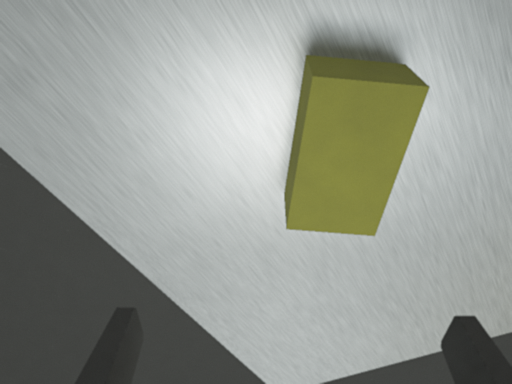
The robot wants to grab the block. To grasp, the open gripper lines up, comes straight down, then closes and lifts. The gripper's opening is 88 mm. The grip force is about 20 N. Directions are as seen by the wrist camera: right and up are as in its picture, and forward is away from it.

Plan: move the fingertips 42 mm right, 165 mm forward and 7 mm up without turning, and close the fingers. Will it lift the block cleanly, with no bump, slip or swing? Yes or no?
No

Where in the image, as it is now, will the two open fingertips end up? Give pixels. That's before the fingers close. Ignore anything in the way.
[267, 232] and [386, 235]

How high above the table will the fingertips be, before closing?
28 mm

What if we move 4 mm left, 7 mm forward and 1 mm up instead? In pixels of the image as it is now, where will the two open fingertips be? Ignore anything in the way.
[134, 311] and [422, 317]

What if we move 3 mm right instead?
[150, 321] and [457, 329]

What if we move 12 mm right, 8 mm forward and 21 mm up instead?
[188, 246] and [473, 252]
